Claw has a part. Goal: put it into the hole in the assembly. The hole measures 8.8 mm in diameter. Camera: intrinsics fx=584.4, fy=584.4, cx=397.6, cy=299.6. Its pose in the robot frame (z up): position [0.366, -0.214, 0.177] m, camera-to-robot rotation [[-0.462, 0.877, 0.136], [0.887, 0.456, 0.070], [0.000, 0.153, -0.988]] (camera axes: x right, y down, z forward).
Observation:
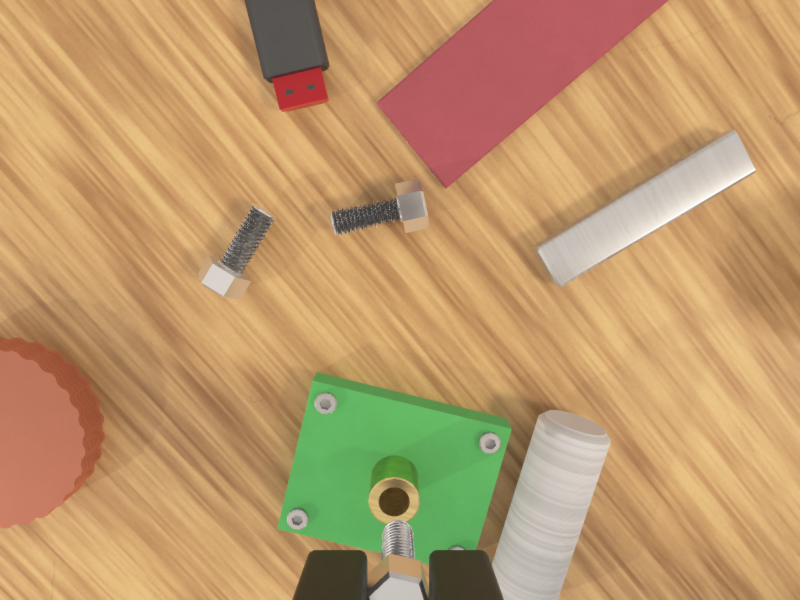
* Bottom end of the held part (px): (398, 533)
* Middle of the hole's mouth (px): (394, 501)
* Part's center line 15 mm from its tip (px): (398, 568)
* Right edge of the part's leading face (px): (412, 533)
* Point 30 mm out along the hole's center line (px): (393, 566)
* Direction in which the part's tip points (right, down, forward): [0.00, -0.15, 0.99]
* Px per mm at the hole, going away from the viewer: 3.3
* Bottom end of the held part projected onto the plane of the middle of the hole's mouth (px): (398, 506)
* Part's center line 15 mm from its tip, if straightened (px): (398, 568)
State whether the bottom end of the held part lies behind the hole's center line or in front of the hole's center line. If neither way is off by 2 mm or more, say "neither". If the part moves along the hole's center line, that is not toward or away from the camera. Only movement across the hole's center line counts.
neither
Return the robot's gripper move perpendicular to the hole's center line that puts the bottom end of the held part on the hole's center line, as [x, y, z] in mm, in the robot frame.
[-0.8, -1.7, 0.0]
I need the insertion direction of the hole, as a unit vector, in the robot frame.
[0.00, 0.00, -1.00]
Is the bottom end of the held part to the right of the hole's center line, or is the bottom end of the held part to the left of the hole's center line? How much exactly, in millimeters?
Right, 1.1 mm
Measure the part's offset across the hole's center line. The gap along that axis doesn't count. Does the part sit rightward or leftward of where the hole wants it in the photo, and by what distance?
Rightward, 1.1 mm
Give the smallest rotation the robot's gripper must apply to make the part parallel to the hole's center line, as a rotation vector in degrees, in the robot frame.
[0, 0, 0]
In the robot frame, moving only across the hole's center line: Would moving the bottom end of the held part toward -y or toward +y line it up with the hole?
-y
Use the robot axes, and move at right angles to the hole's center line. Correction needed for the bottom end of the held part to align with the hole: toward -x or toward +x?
-x
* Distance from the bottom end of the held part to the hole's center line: 1.8 mm
